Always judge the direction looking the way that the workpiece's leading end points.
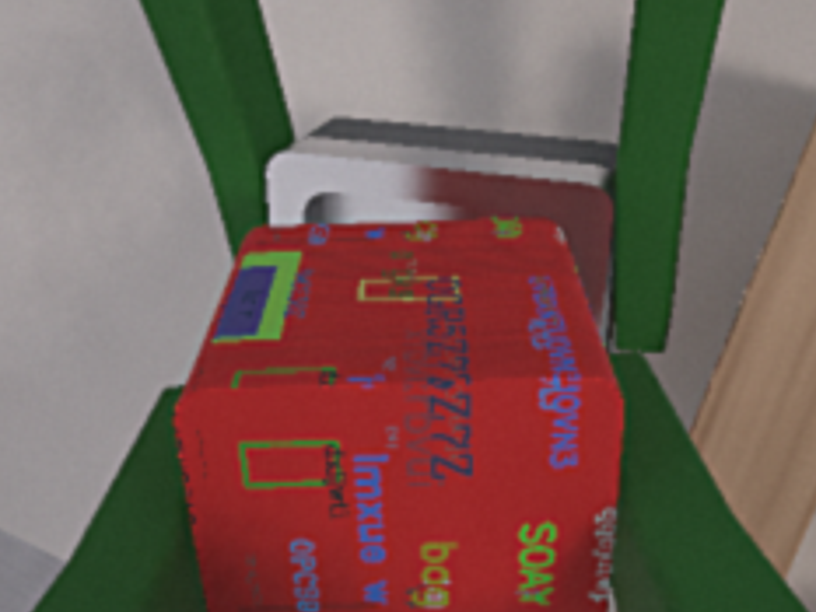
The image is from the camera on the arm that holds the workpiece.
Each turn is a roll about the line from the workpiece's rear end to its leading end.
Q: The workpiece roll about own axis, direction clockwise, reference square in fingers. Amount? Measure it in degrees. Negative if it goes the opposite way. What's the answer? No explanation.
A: 3
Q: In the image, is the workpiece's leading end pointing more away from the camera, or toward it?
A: Away
